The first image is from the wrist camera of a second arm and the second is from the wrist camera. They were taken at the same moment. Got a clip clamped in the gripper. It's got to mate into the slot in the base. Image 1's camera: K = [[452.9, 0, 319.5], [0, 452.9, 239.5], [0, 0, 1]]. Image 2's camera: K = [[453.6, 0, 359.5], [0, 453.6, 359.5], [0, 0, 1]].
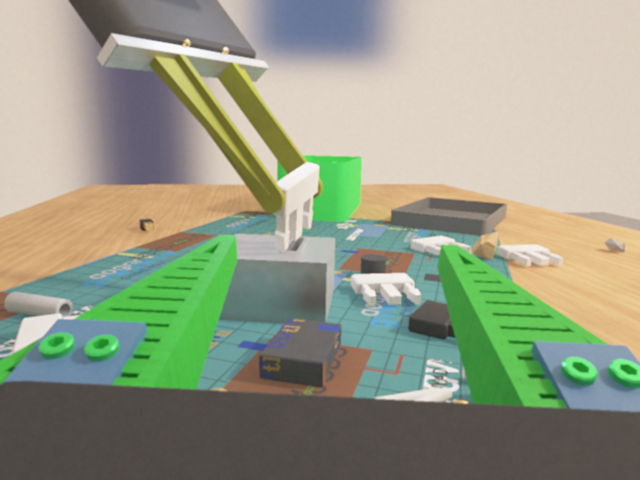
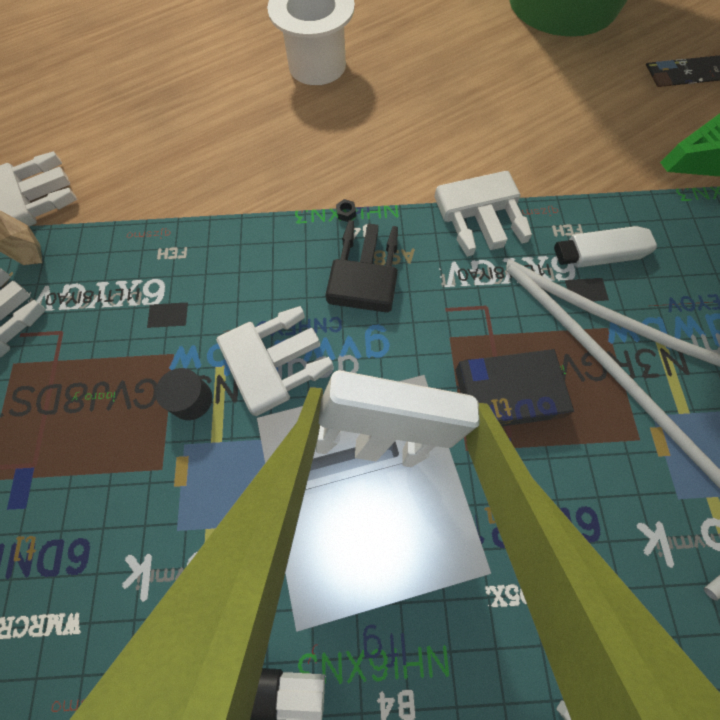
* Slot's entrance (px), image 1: (295, 243)
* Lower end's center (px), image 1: (294, 236)
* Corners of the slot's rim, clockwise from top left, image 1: (294, 237), (305, 237), (296, 251), (284, 250)
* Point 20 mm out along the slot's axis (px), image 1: (295, 211)
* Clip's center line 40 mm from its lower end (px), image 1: (297, 174)
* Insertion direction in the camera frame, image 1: [-0.02, 0.97, 0.23]
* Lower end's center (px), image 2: (365, 451)
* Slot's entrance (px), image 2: (344, 460)
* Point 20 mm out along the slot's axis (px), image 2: (341, 449)
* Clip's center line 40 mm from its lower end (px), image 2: (408, 398)
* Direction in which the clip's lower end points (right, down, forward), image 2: [-0.26, 0.50, 0.83]
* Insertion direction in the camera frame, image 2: [0.02, 0.37, 0.93]
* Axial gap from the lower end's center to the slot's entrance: 6.0 mm
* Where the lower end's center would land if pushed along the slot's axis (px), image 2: (365, 454)
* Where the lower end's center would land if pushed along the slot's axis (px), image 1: (293, 246)

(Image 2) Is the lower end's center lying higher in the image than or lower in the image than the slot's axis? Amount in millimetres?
Higher, 2.0 mm

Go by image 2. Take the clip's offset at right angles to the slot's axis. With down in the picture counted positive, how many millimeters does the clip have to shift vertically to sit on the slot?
2.0 mm

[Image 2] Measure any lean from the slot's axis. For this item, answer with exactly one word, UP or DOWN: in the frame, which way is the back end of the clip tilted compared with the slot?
UP

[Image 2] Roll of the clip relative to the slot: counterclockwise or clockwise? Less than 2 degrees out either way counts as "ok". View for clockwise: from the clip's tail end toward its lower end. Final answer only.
Clockwise

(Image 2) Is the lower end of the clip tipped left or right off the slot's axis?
Left

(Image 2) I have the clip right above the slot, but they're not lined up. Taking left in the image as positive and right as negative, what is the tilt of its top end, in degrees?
-16°

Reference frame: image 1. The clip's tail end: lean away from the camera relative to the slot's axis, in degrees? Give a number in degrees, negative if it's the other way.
-18

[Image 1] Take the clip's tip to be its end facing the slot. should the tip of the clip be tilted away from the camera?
no
